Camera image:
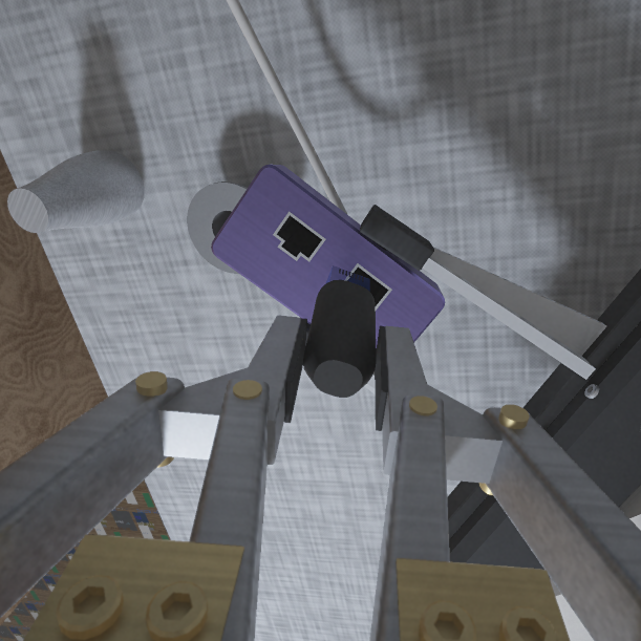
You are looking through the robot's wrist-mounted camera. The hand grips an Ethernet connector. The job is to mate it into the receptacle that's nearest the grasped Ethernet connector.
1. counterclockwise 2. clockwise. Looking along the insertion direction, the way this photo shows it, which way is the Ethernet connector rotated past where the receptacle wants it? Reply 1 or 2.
1

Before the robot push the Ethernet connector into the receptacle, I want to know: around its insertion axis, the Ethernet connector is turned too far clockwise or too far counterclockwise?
Too far counterclockwise

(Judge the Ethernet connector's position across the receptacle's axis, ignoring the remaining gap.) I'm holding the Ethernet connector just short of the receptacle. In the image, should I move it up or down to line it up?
down

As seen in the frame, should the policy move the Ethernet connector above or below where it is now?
Below

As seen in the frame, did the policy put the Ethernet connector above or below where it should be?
Above

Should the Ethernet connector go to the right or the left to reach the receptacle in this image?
The right

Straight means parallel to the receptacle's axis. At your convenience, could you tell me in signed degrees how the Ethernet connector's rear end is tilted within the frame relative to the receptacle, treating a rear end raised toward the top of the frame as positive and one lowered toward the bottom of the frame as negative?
-11°

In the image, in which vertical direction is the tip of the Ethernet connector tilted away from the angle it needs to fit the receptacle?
Up
